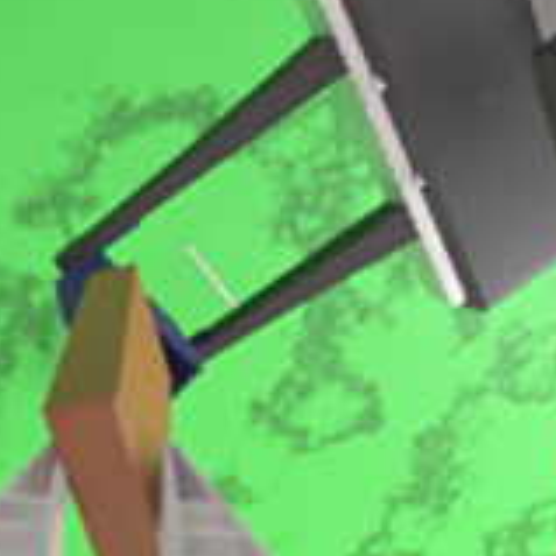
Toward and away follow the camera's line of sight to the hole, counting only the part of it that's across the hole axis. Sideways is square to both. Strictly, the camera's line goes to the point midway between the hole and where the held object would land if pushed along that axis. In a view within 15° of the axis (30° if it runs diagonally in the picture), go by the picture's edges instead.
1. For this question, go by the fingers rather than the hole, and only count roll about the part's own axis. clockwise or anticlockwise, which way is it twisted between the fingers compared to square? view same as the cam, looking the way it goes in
anticlockwise
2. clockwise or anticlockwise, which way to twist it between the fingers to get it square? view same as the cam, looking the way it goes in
clockwise
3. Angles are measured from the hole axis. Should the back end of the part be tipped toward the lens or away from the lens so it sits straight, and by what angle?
Away from the lens, 6°
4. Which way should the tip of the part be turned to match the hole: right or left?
Left
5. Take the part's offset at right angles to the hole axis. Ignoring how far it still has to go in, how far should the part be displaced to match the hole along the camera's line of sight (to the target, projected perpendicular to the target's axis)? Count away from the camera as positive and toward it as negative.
+7.9 mm
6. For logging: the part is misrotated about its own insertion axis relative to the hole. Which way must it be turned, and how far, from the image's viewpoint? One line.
counterclockwise 29 degrees
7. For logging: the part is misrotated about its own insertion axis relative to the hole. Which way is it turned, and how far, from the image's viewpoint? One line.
clockwise 29 degrees
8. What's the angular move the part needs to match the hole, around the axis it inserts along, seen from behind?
29 degrees counterclockwise
